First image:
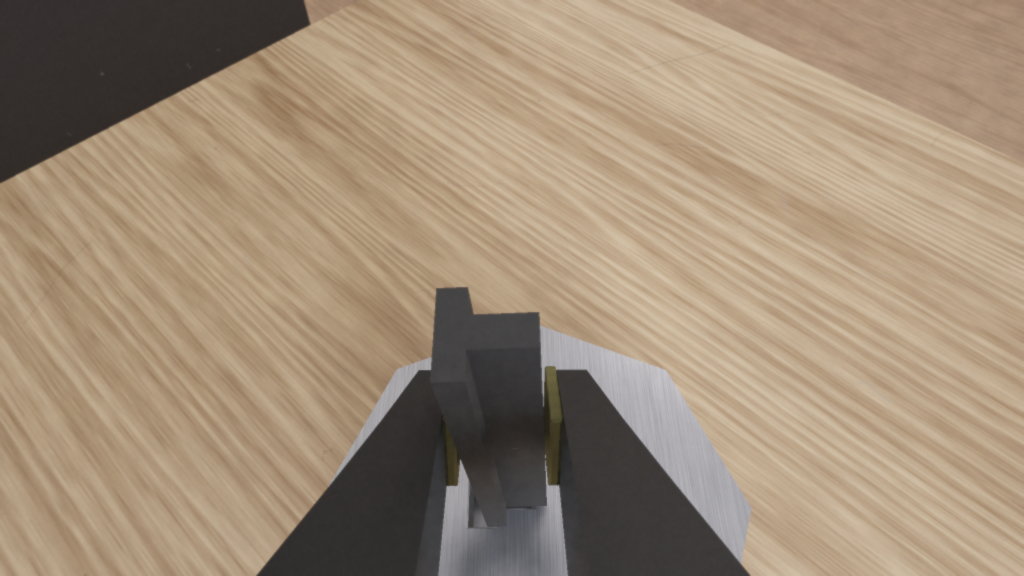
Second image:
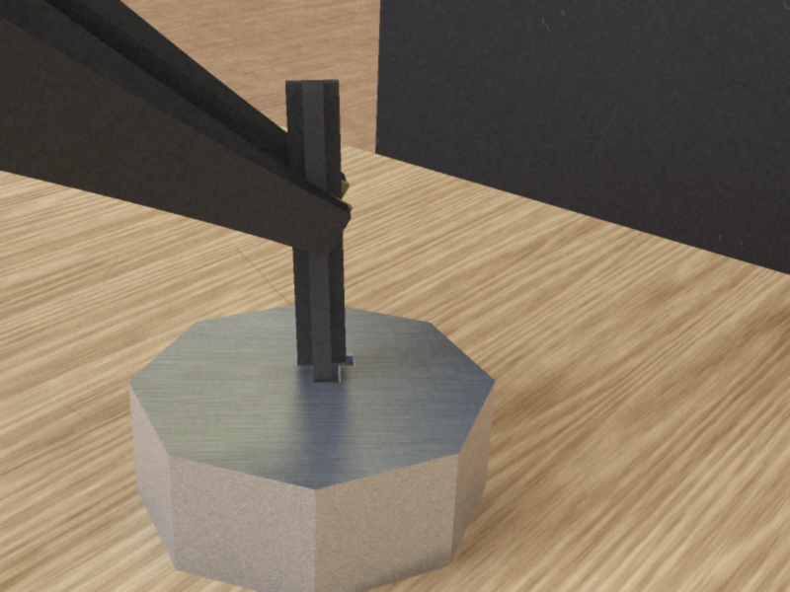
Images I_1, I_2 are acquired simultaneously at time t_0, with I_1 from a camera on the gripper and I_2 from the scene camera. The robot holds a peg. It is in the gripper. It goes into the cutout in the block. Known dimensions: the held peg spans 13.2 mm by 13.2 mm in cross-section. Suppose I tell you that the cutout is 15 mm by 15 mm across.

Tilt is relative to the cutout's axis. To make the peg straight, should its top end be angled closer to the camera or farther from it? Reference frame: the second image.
It should be angled closer to the camera.
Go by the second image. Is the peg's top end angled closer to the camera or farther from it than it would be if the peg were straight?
It's angled farther from the camera.
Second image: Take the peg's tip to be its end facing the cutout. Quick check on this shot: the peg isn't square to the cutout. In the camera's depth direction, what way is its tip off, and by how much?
Toward the camera, 4°
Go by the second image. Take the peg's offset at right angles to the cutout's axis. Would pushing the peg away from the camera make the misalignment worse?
No
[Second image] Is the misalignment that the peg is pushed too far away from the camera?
No
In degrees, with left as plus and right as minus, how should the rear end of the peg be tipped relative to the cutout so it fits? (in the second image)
-2°
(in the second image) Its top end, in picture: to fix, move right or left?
right
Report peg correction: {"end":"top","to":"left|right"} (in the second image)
{"end":"top","to":"right"}
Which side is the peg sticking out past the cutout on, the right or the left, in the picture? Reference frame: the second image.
left
